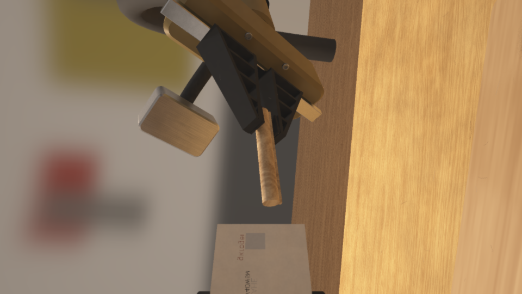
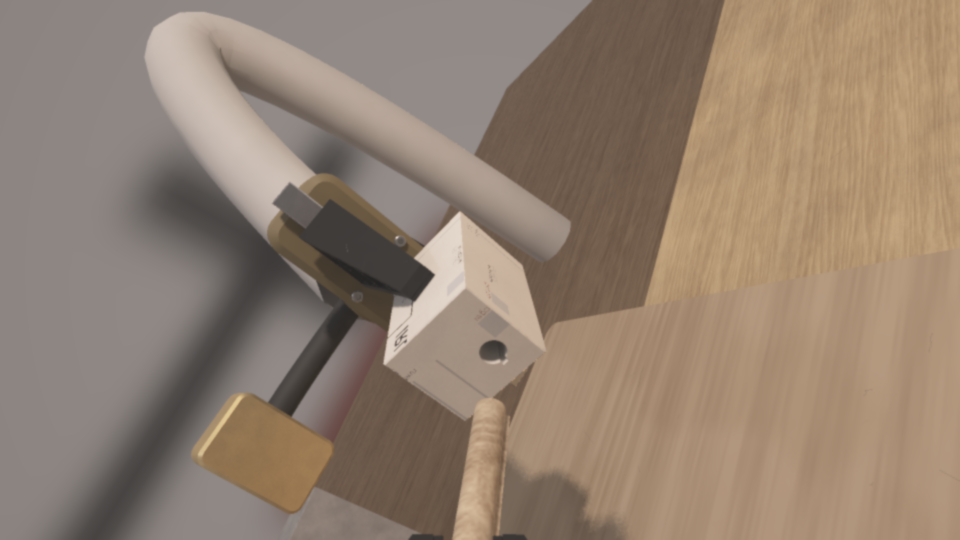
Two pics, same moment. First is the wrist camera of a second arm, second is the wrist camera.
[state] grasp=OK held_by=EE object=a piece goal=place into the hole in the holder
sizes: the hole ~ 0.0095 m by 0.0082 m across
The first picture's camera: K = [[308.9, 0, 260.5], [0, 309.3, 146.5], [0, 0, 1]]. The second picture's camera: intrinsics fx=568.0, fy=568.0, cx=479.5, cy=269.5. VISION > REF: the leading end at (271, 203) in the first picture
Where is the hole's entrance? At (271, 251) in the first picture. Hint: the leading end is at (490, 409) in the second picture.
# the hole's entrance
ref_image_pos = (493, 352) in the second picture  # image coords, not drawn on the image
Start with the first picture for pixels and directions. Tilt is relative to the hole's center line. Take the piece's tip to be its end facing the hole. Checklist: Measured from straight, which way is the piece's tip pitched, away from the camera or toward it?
The tip is pitched 9° away from the camera.
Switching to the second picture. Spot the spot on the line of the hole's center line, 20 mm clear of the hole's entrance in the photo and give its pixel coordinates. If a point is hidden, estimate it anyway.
(499, 397)
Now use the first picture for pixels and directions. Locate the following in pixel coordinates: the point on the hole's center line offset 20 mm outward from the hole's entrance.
(270, 210)
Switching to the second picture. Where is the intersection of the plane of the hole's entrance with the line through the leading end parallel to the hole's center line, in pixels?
(484, 360)
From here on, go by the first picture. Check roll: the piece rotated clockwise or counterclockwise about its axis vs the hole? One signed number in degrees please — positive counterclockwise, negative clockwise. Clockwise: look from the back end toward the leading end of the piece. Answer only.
14
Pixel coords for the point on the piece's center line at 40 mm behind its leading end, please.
(263, 133)
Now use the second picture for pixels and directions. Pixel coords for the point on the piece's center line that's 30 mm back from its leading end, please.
(476, 510)
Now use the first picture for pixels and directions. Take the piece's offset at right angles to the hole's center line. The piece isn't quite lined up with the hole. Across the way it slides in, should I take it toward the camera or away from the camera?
away
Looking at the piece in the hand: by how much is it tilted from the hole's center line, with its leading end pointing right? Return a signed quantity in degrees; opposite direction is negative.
4
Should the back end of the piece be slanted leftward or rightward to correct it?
It should be slanted rightward.
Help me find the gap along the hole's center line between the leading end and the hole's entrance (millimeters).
21 mm
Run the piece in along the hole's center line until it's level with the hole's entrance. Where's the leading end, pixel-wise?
(272, 247)
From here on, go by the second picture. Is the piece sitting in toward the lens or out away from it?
out
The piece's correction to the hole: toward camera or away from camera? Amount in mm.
Toward camera, 2 mm.
